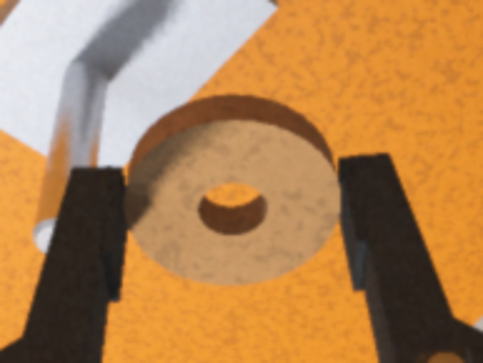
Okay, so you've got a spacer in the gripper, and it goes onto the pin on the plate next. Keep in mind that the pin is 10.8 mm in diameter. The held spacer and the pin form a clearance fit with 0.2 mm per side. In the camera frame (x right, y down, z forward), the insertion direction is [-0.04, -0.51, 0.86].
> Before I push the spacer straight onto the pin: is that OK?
Not yet. Swing the spacer's back end 3° away from the camera, pivoting on its leading end. Move the spacer 30 mm left and 20 mm away from the camera. Then guide it straight on.
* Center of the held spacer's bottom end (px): (231, 180)
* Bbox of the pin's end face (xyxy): [36, 225, 83, 258]
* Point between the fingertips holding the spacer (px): (231, 187)
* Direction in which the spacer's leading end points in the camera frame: [-0.01, -0.46, 0.89]
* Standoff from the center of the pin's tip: 2 mm
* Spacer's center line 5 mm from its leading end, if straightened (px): (233, 200)
